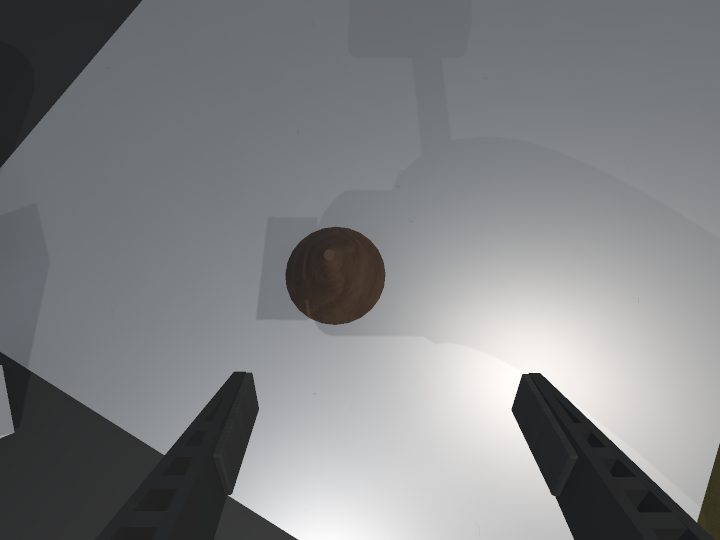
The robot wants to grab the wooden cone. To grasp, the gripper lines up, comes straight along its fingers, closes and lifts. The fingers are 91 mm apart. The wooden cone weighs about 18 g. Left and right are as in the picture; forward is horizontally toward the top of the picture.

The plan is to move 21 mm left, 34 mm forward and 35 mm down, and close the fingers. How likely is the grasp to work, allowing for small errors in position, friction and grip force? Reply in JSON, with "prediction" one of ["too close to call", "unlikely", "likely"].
{"prediction": "unlikely"}
